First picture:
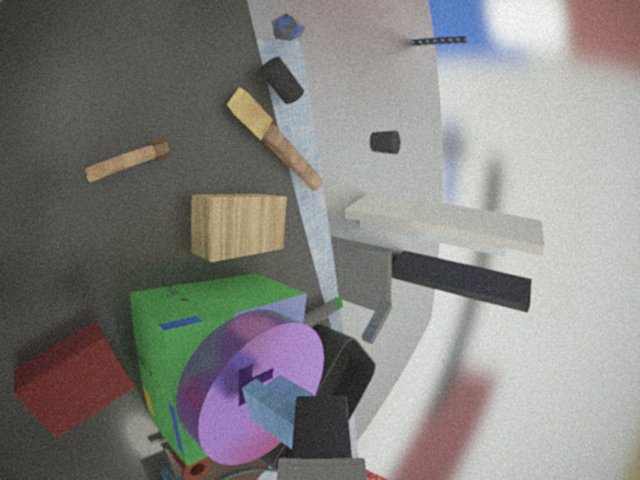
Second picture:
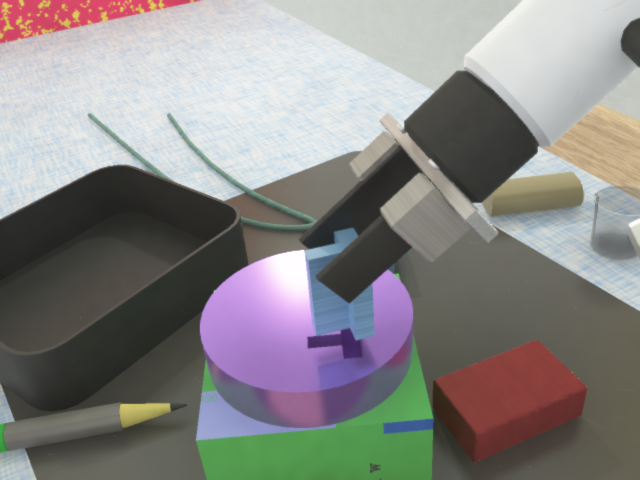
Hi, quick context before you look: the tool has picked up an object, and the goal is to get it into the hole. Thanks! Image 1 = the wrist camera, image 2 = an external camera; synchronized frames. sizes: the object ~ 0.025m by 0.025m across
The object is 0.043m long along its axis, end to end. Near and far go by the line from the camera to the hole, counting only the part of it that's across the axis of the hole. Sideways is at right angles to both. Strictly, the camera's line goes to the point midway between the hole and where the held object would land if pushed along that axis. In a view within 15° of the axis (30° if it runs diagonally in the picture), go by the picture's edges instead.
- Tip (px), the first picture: (264, 391)
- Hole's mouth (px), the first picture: (256, 380)
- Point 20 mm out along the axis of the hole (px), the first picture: (283, 398)
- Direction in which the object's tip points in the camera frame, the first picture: [-0.79, -0.19, 0.58]
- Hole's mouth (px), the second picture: (334, 340)
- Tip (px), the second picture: (340, 324)
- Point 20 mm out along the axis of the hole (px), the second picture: (331, 307)
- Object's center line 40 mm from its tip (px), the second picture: (334, 255)
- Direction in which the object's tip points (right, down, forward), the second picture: [0.07, 0.82, 0.57]
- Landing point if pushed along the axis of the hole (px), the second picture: (341, 339)
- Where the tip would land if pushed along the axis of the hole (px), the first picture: (252, 382)
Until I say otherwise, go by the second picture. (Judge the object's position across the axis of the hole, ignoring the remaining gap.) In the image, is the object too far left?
No
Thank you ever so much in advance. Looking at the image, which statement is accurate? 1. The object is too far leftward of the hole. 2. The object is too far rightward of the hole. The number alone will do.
2
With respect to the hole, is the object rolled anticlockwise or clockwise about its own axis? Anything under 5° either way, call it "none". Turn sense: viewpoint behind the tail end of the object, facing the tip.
Anticlockwise
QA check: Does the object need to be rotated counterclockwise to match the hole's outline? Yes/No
No
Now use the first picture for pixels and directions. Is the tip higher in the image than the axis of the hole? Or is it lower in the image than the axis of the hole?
Lower
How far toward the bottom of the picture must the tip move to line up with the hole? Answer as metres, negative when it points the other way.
-0.0023
